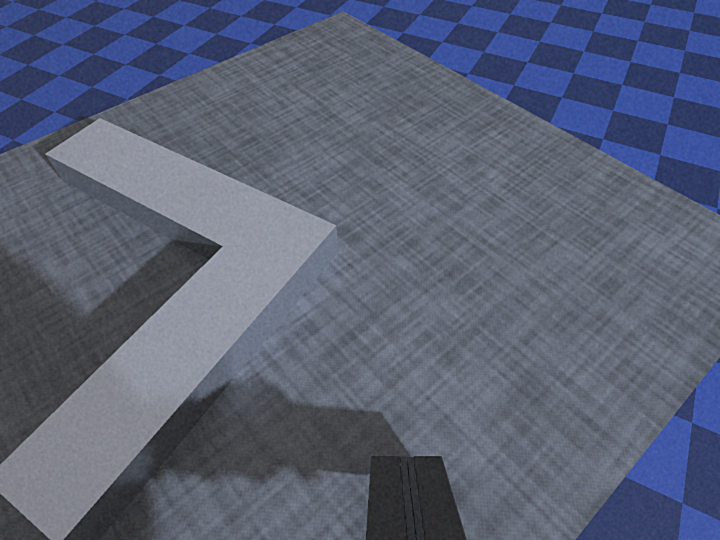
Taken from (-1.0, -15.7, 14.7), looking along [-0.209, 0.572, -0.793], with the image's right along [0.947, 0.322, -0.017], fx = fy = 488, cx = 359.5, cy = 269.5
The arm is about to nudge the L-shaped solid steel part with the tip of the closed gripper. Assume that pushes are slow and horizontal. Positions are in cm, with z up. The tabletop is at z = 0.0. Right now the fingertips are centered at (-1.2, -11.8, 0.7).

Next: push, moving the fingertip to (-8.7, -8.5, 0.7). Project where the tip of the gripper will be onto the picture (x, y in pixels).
(223, 304)

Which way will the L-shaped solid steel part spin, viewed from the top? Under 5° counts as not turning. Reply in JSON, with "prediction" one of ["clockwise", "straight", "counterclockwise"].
{"prediction": "straight"}

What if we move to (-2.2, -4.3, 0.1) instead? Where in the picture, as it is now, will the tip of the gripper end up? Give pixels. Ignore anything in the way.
(434, 271)

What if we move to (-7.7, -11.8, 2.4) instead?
(183, 377)

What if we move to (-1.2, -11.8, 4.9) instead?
(418, 415)
